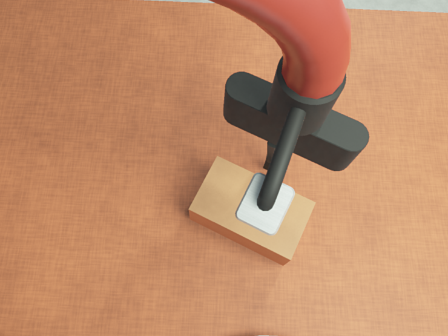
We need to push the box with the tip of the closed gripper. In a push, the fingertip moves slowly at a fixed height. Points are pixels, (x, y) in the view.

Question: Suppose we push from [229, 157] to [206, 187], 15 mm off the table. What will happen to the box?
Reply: It slides, and turns counterclockwise by about 25° (seen from above).
